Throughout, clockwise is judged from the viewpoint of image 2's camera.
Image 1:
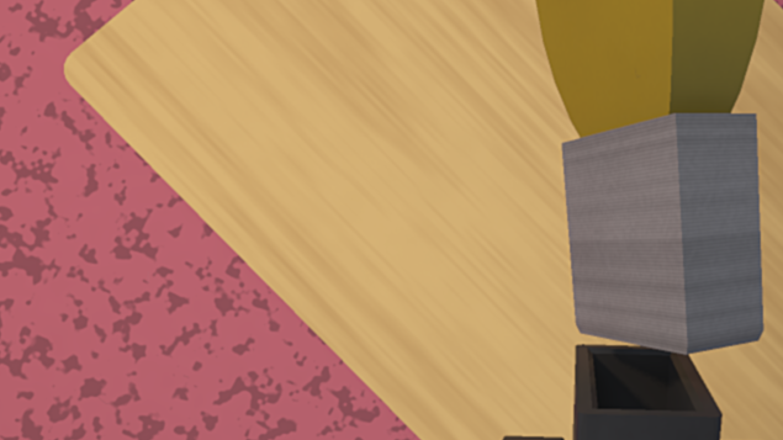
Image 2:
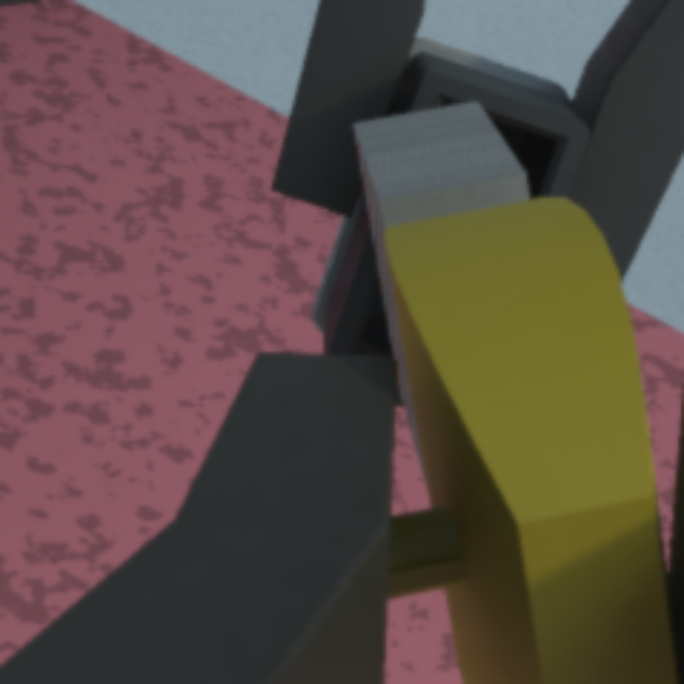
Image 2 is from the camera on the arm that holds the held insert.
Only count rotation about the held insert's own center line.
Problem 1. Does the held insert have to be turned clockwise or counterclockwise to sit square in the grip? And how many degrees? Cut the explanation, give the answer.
clockwise, 11°

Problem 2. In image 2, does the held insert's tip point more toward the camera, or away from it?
away
